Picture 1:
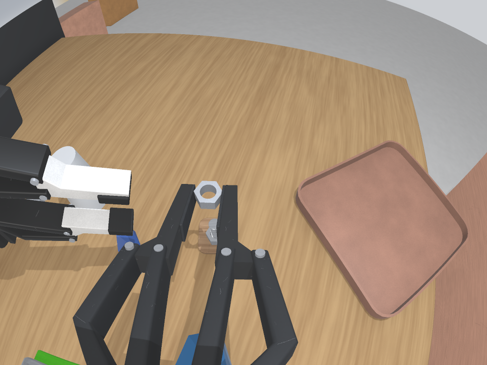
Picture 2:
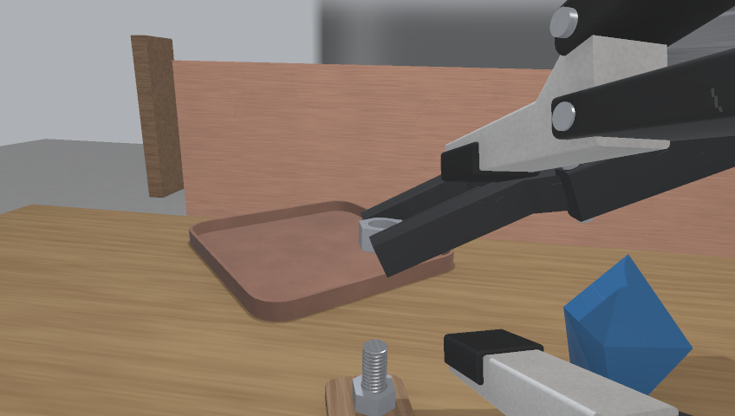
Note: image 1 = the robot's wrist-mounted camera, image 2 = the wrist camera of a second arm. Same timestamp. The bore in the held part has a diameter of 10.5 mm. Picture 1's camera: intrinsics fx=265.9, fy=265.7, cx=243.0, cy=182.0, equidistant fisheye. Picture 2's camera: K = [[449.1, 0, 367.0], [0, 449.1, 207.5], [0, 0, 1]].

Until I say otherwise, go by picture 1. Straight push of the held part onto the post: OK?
No. Swing the held part's upper end 2.3° left, pivoting on its leading end. Shift the held part 0.12 cm away from the camera. Then guide it straight on.

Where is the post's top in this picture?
(214, 223)

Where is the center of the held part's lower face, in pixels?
(209, 198)

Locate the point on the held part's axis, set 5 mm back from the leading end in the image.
(208, 194)

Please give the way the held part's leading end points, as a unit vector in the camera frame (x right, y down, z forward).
[-0.05, 0.56, 0.83]

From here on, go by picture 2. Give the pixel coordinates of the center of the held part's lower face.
(381, 246)

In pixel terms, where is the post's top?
(375, 345)

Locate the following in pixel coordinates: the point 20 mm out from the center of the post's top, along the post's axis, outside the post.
(376, 299)

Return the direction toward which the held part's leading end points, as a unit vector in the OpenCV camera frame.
[-0.02, 0.97, 0.25]

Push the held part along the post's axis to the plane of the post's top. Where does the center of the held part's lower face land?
(378, 345)

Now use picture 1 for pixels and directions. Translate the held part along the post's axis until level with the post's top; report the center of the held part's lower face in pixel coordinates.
(214, 225)
